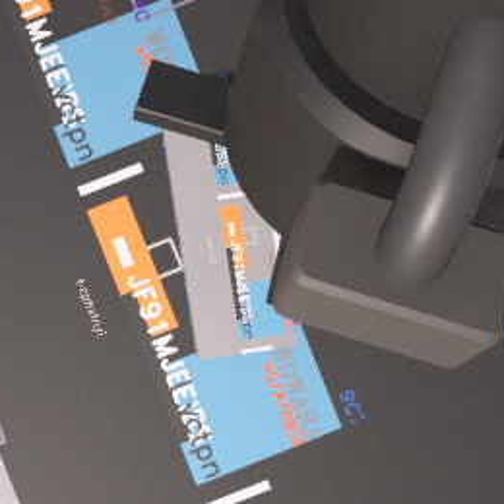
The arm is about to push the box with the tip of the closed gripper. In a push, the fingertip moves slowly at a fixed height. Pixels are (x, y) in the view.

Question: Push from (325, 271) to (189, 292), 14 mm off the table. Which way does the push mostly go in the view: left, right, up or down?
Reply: left

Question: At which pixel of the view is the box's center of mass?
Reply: (226, 236)

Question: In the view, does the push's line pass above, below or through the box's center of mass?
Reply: Below it

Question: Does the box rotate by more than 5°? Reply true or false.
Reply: true
